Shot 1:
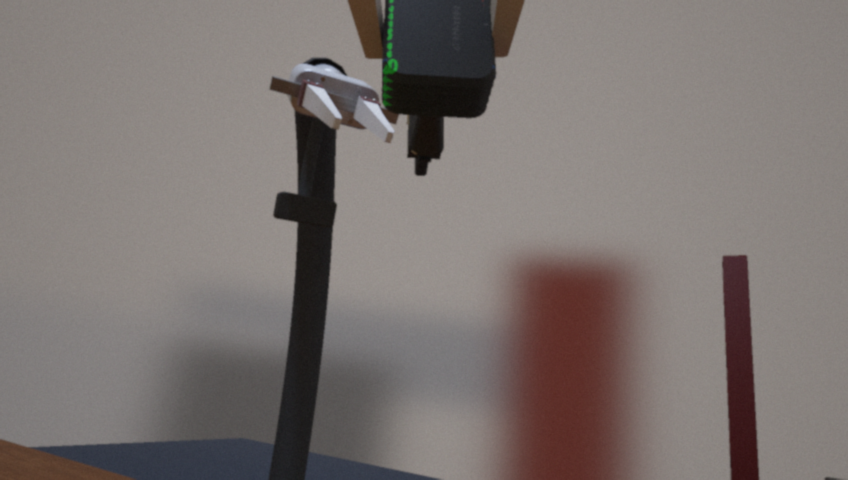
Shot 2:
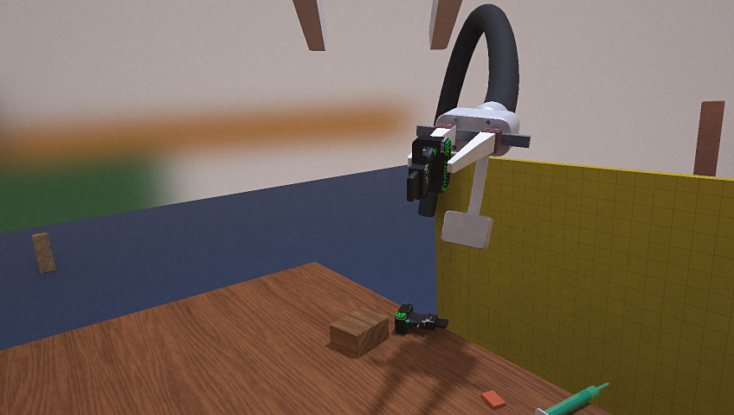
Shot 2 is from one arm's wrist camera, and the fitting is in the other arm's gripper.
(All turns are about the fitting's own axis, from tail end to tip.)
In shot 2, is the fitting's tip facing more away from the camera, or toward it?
Toward
